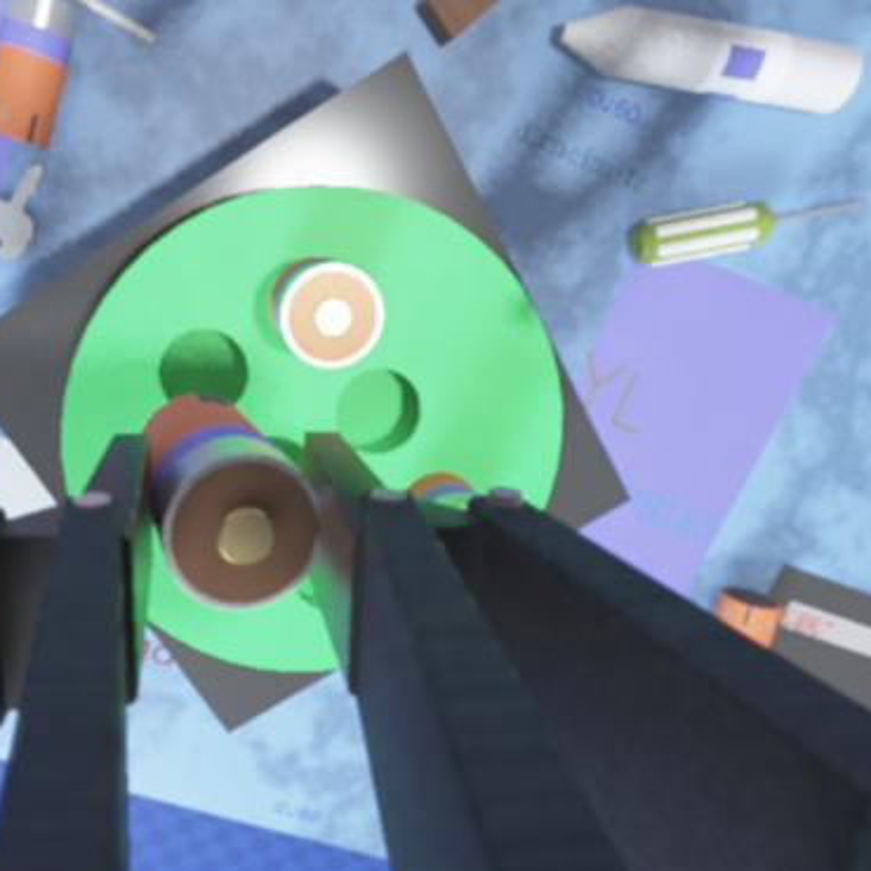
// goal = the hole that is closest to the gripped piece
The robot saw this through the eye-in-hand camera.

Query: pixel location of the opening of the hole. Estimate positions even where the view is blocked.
(203, 373)
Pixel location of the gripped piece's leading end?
(197, 454)
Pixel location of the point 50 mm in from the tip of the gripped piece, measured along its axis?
(245, 534)
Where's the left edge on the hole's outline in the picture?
(158, 374)
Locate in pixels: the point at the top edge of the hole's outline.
(203, 327)
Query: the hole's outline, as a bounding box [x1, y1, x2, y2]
[158, 328, 249, 418]
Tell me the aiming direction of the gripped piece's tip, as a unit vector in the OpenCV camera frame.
[-0.21, -0.27, 0.94]
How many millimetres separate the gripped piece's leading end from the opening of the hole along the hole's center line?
Can't tell exactly when looking along the axis: about 58 to 85 mm. A look from the side would settle it.
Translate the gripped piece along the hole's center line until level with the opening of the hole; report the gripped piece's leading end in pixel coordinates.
(194, 384)
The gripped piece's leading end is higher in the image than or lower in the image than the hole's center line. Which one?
Lower
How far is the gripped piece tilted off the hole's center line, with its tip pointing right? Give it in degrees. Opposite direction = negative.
-8
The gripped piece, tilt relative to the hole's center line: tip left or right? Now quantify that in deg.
Left, 8 deg
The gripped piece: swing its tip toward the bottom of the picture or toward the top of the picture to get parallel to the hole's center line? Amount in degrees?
Up, 1 deg
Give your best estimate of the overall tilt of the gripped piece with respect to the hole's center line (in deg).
8 deg
